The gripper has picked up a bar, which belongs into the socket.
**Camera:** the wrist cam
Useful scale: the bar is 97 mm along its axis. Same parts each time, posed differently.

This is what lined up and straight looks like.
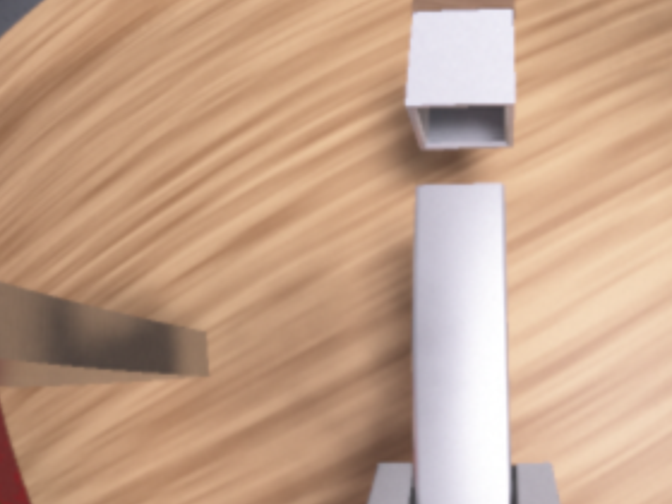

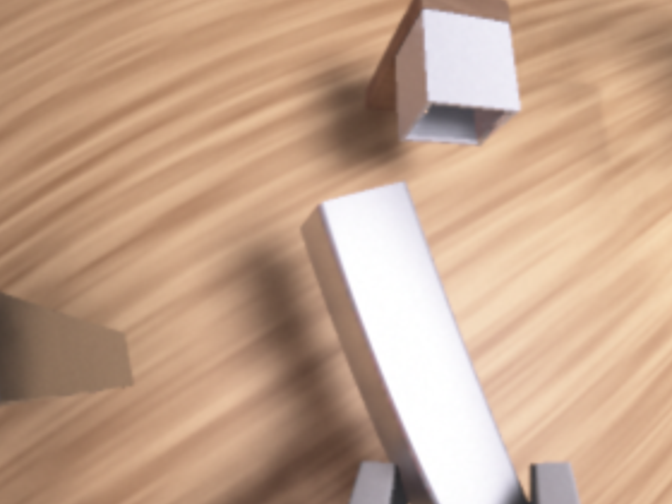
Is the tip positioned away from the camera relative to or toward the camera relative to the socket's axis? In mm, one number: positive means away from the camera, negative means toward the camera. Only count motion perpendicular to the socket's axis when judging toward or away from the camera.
-20

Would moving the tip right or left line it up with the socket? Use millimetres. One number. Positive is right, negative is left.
26
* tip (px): (350, 205)
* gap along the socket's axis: 26 mm

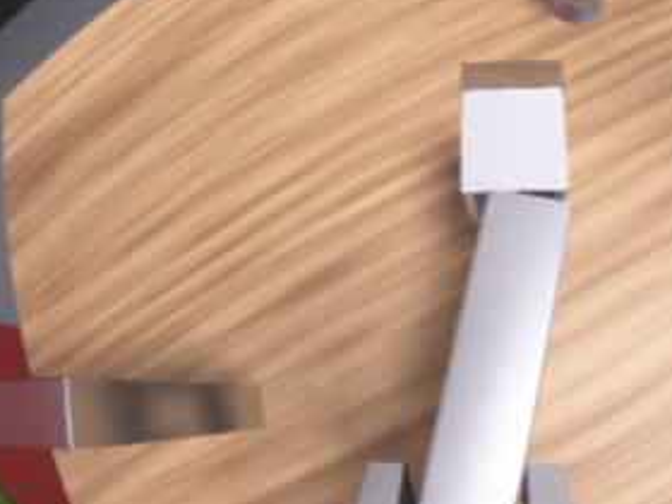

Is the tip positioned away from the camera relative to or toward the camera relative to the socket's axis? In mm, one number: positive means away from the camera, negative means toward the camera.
-4

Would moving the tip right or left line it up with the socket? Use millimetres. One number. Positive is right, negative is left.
-4
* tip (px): (530, 213)
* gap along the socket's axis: 3 mm

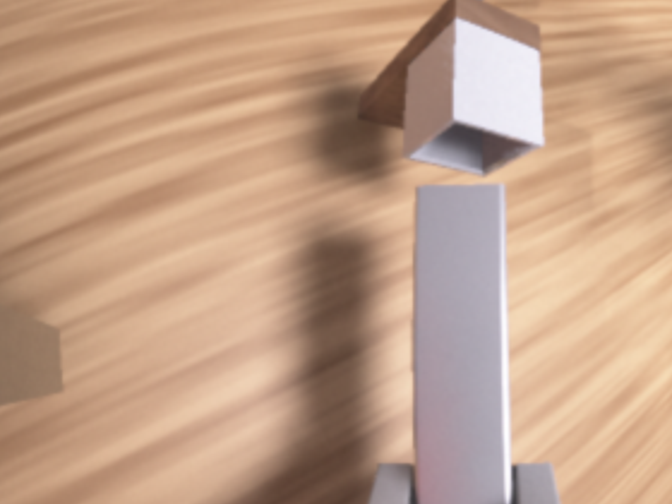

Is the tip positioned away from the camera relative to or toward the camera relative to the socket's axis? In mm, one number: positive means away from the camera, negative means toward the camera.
1

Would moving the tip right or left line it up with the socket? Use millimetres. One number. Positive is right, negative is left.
2
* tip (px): (462, 199)
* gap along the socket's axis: 12 mm

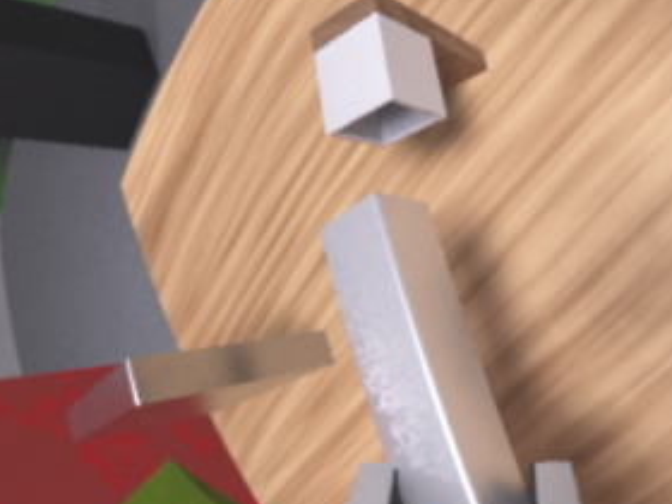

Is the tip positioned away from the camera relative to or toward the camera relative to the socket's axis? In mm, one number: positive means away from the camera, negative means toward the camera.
-16

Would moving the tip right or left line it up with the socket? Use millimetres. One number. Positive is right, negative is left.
8
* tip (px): (374, 216)
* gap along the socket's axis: 29 mm

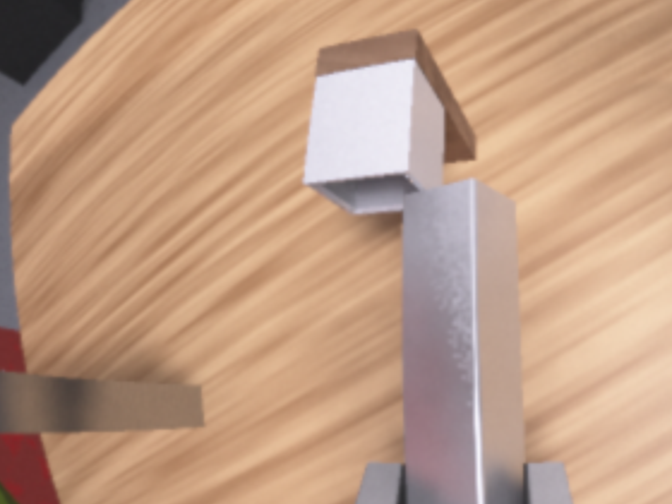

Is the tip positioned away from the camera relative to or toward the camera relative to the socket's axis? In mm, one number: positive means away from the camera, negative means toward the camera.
1

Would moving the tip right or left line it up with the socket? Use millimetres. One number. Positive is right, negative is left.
-20
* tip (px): (460, 199)
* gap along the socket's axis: 0 mm

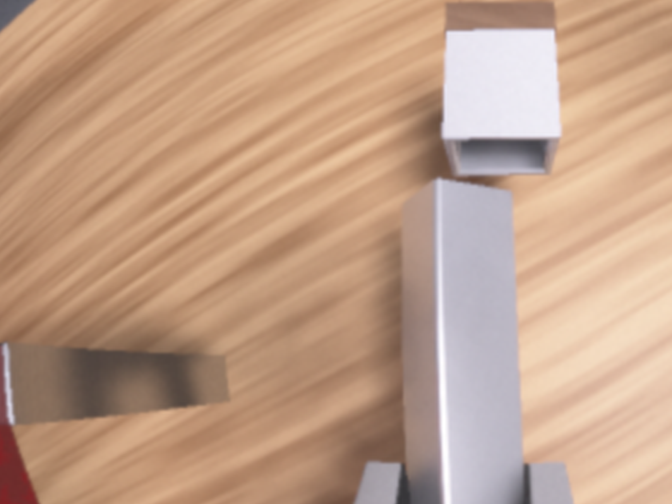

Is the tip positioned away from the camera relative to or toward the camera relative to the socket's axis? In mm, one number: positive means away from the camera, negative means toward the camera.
3

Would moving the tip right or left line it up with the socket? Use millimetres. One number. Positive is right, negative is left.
11
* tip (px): (455, 198)
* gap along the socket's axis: 9 mm

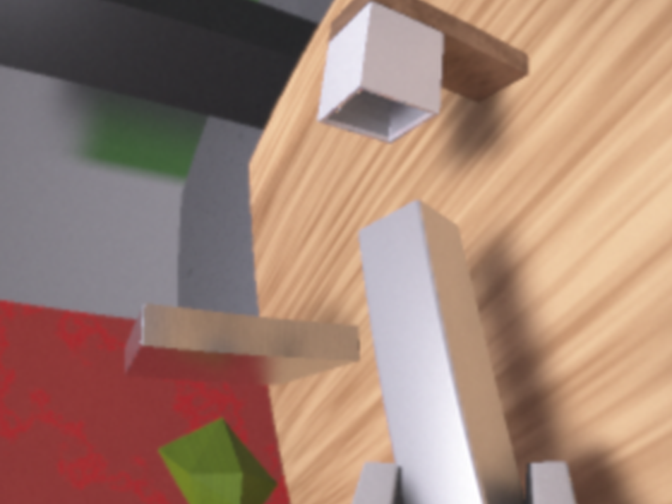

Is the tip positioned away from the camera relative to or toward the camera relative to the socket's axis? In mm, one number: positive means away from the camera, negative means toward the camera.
2

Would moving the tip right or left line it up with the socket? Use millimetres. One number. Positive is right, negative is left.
-10
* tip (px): (409, 229)
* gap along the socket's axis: 31 mm
